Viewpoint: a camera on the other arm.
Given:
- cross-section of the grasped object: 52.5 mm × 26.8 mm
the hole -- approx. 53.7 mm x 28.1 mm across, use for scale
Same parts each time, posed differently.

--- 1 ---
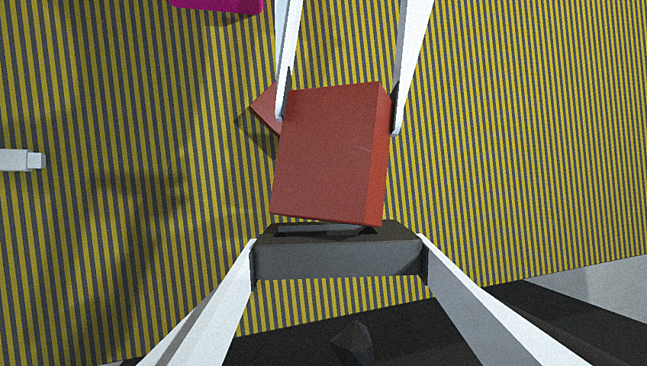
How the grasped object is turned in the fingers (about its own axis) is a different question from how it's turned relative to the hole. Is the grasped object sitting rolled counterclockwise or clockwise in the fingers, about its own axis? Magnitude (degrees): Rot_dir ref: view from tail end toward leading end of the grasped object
28 deg clockwise

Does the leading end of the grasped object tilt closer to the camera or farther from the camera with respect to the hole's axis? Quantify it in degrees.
12 deg closer
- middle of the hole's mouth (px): (324, 229)
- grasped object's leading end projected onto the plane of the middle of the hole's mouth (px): (325, 232)
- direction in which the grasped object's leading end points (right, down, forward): [-0.13, 0.98, -0.14]

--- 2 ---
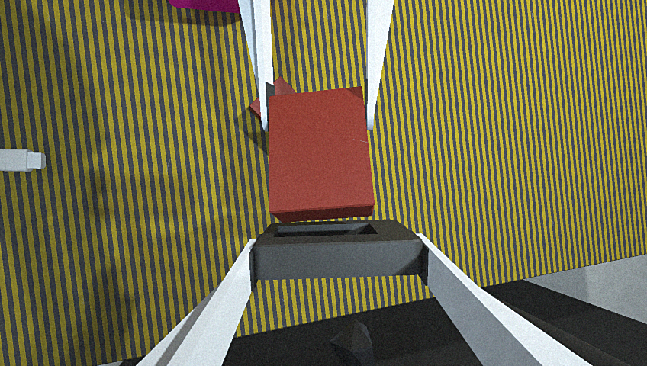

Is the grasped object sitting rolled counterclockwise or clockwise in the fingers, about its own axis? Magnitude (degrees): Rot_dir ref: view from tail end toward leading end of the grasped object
1 deg clockwise

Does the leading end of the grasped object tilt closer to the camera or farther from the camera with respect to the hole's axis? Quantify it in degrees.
22 deg closer
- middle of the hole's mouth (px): (324, 229)
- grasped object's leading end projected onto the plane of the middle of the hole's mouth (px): (324, 230)
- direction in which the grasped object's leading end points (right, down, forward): [0.05, 0.95, -0.32]

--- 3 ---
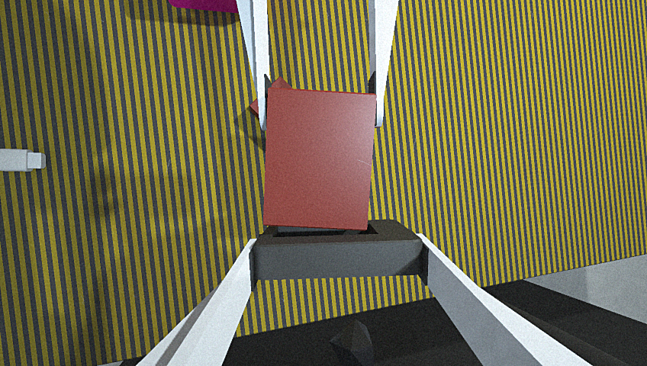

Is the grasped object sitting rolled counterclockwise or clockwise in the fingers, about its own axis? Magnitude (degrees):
0 deg

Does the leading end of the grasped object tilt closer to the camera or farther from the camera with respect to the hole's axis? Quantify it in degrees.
3 deg farther
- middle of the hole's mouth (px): (324, 229)
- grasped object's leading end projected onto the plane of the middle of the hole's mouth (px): (315, 229)
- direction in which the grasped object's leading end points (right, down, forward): [-0.06, 0.99, 0.11]

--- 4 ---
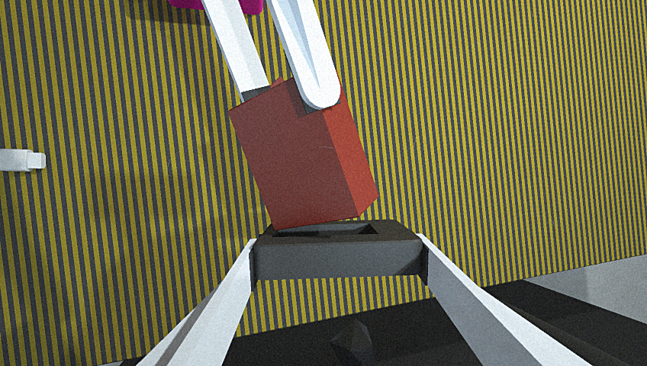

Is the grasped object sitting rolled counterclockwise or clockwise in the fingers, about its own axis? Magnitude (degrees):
26 deg counterclockwise

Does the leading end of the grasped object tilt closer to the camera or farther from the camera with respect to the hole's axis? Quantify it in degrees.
6 deg farther
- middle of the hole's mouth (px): (324, 229)
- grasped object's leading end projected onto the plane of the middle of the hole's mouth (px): (326, 230)
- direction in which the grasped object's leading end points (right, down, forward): [0.34, 0.93, 0.16]

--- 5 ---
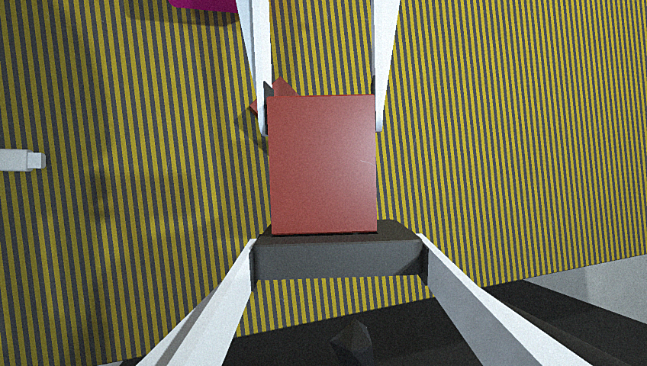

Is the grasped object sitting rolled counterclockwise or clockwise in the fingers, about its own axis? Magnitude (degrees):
5 deg counterclockwise

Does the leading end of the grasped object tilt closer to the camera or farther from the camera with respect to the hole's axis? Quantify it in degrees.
0 deg
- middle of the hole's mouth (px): (324, 229)
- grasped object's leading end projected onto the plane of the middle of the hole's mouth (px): (324, 229)
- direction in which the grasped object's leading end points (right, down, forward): [0.03, 1.00, 0.06]

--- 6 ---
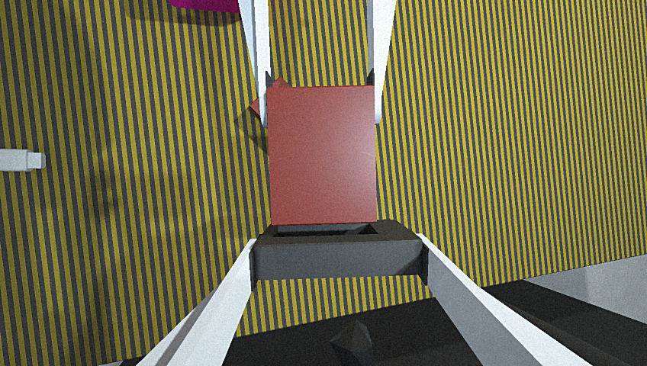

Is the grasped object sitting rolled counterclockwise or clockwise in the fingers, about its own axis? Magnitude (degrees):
0 deg

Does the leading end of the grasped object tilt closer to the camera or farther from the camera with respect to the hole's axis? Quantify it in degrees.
0 deg
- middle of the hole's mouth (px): (324, 229)
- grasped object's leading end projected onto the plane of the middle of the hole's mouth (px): (324, 229)
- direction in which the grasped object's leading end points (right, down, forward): [0.03, 1.00, 0.06]

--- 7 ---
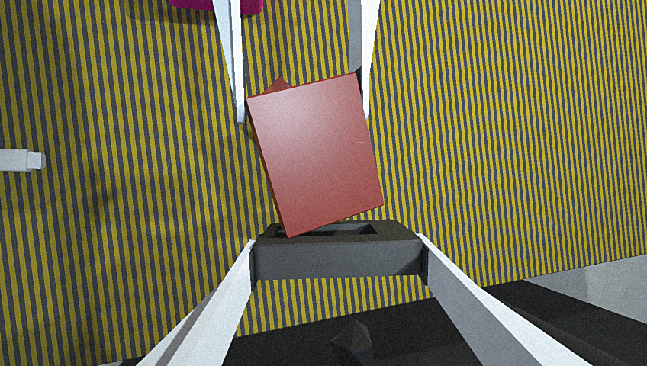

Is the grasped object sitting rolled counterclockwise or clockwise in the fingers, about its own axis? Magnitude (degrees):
1 deg counterclockwise

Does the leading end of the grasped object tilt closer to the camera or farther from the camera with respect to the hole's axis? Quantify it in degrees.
9 deg farther
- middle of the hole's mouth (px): (324, 229)
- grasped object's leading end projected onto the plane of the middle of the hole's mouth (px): (330, 229)
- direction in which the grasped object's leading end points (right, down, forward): [0.25, 0.95, 0.21]

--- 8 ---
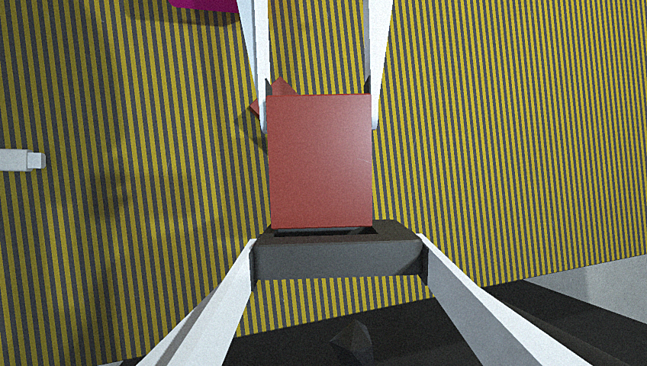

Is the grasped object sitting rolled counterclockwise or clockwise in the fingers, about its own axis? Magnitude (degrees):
0 deg

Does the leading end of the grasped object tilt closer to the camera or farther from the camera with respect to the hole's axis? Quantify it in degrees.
3 deg farther
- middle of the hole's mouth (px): (324, 229)
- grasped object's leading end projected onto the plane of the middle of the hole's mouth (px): (321, 227)
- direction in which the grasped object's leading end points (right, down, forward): [0.02, 0.99, 0.11]
